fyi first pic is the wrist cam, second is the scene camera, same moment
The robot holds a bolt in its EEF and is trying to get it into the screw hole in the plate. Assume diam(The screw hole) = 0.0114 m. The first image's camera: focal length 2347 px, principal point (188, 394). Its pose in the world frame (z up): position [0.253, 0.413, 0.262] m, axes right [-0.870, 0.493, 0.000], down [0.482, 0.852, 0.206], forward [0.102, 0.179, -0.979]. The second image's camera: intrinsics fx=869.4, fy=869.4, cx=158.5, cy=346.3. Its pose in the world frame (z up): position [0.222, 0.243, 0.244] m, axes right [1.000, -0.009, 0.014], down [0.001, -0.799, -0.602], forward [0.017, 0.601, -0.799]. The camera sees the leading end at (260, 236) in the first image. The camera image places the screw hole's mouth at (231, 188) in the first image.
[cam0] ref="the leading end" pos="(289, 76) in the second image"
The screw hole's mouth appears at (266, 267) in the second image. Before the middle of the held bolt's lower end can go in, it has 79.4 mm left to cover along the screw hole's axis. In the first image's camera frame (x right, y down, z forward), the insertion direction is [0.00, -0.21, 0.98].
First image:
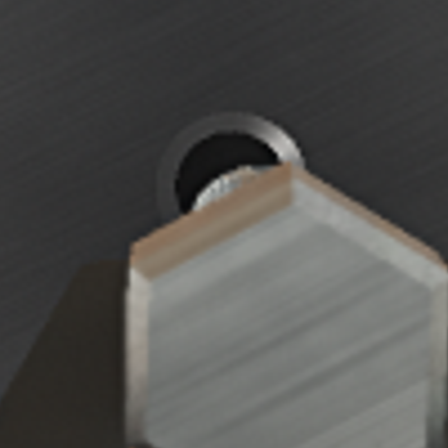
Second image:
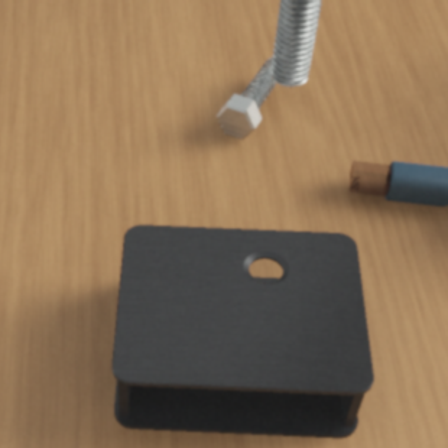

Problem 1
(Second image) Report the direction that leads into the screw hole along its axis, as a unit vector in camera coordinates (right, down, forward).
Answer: [-0.01, 0.60, 0.80]
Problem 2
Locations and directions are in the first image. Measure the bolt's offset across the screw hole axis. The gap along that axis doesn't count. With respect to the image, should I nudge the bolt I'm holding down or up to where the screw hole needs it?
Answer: down
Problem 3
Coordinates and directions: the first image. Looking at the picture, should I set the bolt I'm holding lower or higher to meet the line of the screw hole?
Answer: lower
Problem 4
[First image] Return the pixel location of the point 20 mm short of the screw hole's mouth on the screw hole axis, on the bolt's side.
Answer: (235, 214)
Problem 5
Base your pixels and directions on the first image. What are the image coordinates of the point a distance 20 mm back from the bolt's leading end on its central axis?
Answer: (270, 284)
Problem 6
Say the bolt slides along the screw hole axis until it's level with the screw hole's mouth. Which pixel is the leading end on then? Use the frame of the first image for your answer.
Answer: (236, 124)
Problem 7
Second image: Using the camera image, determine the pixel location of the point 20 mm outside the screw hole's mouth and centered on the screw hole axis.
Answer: (273, 225)
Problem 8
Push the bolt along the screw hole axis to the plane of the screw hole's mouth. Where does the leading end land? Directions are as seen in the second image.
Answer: (257, 279)
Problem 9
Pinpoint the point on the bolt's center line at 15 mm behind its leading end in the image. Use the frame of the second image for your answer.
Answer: (297, 24)
